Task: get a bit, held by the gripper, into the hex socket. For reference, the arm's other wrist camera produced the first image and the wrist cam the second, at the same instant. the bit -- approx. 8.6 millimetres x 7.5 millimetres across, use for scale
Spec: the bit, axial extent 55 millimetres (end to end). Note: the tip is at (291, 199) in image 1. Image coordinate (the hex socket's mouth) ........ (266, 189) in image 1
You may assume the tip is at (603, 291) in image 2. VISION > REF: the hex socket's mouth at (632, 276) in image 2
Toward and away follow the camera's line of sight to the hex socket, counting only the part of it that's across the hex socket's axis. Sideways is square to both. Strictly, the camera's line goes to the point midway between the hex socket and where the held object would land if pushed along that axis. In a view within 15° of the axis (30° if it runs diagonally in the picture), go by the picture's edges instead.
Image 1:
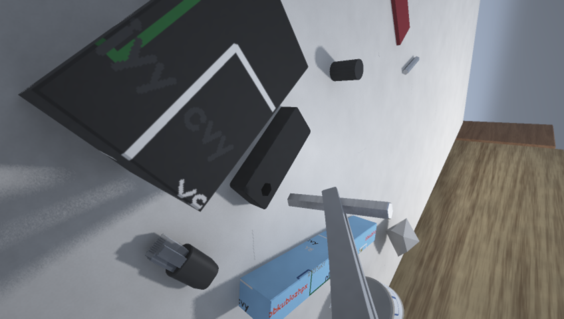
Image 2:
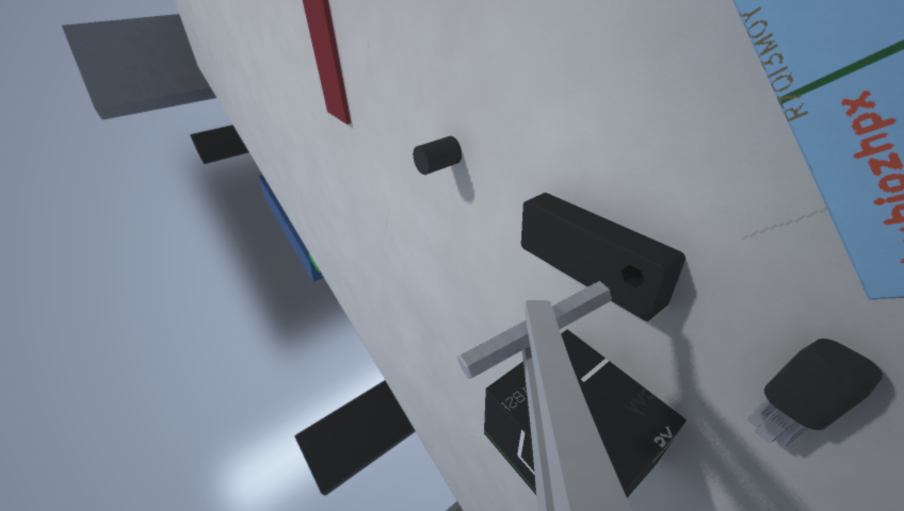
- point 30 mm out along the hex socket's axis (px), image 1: (305, 202)
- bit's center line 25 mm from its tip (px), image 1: (329, 204)
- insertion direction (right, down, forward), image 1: [-0.75, -0.16, 0.65]
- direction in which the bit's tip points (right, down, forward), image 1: [-0.77, 0.02, 0.64]
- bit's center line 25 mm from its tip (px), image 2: (544, 323)
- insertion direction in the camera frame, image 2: [0.80, -0.40, 0.46]
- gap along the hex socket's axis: 18 mm
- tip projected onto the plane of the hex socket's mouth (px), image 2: (634, 269)
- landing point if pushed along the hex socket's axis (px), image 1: (268, 192)
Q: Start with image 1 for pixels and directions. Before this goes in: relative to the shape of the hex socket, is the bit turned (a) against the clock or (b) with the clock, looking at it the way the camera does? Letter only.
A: b
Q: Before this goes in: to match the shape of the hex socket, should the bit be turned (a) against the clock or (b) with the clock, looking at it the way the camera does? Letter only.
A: a
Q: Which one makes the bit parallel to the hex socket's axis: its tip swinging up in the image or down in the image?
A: up
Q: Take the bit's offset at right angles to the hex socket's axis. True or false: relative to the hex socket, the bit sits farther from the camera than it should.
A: True
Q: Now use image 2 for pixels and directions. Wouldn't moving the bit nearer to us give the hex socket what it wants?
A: No
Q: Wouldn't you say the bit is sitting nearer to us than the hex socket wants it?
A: Yes
